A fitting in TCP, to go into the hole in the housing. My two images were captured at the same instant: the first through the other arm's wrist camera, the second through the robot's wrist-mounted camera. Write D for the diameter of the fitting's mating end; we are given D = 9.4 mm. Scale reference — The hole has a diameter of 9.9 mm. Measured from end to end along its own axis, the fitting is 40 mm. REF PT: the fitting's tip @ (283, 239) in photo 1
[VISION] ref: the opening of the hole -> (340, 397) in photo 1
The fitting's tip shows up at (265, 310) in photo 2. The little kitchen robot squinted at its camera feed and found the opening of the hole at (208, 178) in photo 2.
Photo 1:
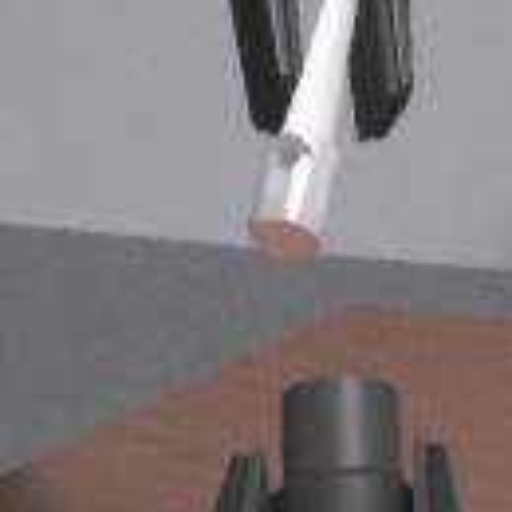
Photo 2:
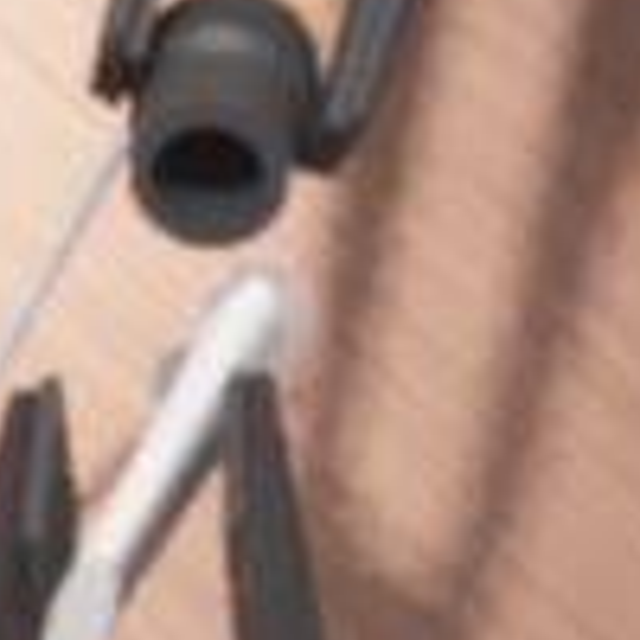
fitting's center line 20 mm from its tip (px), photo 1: (315, 109)
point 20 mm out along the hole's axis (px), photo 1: (334, 245)
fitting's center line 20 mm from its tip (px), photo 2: (182, 450)
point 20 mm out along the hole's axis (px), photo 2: (184, 296)
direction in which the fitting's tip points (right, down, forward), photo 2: [0.28, -0.34, 0.90]
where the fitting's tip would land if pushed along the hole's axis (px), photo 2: (282, 188)
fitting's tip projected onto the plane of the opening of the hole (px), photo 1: (286, 396)

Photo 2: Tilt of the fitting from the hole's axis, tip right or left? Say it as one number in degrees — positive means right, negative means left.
13

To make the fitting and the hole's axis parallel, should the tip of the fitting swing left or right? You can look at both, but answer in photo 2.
left

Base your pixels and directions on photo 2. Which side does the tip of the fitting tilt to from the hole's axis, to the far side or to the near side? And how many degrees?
3° to the near side

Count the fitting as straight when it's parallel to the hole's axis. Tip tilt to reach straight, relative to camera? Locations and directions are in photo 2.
3° away from the camera.

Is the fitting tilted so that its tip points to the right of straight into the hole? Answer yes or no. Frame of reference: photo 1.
no

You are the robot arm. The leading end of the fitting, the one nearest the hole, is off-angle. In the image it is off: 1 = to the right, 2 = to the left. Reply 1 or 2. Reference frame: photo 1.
2
